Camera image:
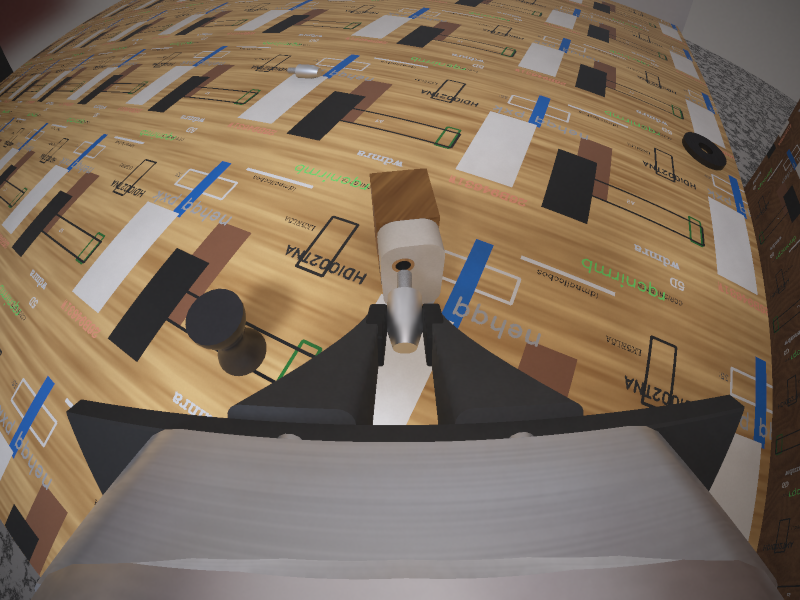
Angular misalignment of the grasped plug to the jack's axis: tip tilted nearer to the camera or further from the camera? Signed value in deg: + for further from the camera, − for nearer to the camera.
3

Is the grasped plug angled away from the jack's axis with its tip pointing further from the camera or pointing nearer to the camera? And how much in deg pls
Further, 3°

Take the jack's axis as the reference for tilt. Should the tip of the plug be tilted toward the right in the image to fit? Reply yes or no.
no

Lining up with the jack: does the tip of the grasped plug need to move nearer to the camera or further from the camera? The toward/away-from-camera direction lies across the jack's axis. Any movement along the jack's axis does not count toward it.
Further

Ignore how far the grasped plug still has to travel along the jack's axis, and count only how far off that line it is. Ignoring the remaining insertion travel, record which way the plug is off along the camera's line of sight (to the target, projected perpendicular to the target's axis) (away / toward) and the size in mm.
Toward, 2.5 mm
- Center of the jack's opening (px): (403, 265)
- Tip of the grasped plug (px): (404, 272)
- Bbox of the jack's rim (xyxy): [395, 260, 410, 270]
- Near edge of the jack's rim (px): (402, 260)
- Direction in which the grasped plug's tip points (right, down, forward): [0.00, -0.83, 0.56]
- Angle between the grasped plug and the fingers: 39°
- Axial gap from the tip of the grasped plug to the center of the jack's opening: 5.1 mm
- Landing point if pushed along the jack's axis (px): (402, 261)
